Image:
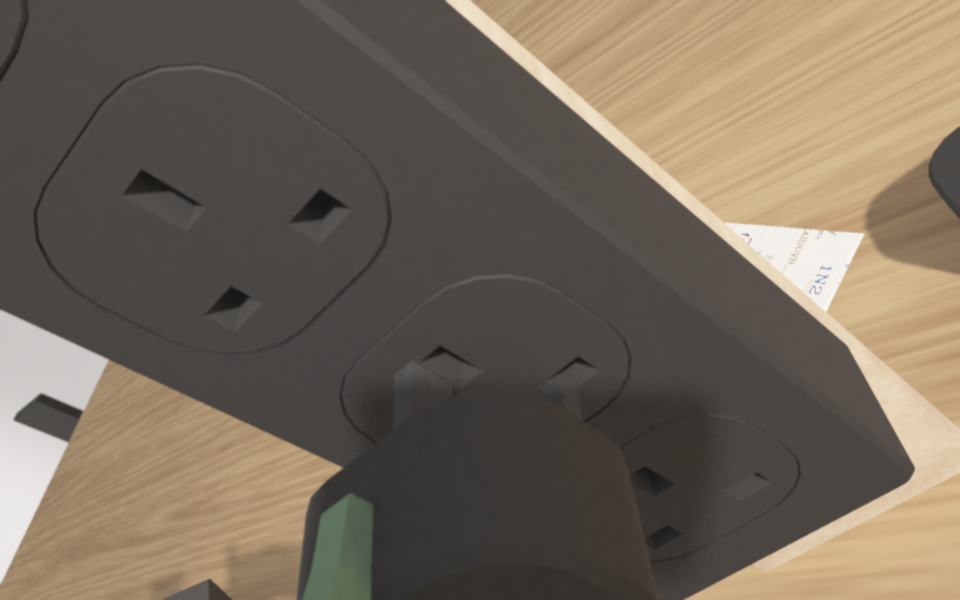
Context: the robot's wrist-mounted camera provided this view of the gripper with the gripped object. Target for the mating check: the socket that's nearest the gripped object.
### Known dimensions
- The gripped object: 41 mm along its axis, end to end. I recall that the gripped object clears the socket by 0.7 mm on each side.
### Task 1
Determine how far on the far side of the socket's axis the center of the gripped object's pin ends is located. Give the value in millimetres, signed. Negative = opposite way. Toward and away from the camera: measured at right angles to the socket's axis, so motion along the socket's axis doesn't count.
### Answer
-4.9
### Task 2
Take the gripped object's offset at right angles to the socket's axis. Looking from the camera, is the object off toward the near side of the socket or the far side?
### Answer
Near side
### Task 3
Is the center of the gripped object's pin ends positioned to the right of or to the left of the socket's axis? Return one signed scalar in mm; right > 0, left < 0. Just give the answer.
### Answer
-4.3
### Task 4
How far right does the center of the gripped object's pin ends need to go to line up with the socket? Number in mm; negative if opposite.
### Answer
+4.3
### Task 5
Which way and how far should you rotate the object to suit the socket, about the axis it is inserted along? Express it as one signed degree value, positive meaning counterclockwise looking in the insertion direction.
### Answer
+1.7°
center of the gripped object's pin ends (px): (459, 398)
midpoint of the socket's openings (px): (485, 386)
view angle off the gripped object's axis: 48.5°
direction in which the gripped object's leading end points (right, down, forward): [-0.06, -0.66, 0.75]
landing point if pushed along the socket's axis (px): (457, 368)
